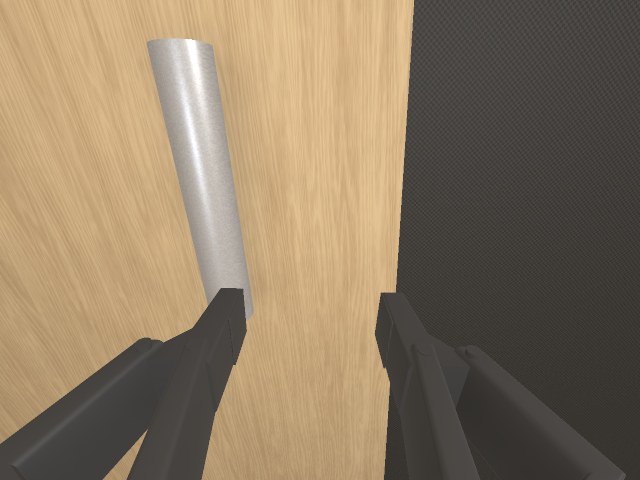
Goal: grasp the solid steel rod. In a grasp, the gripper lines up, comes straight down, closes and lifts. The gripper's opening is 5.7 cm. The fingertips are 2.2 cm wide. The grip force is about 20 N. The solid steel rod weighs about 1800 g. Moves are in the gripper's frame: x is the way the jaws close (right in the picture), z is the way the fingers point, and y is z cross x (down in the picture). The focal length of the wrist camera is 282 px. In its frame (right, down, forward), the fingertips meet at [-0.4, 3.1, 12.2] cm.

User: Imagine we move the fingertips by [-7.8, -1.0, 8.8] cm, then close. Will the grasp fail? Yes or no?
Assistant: Yes

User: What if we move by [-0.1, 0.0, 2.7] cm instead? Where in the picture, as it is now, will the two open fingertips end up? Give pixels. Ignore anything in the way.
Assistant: [255, 277] and [365, 280]

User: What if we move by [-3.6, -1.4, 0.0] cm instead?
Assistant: [154, 279] and [295, 283]

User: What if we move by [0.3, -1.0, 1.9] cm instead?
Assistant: [259, 268] and [378, 271]

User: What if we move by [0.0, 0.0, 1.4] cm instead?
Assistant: [252, 291] and [371, 294]
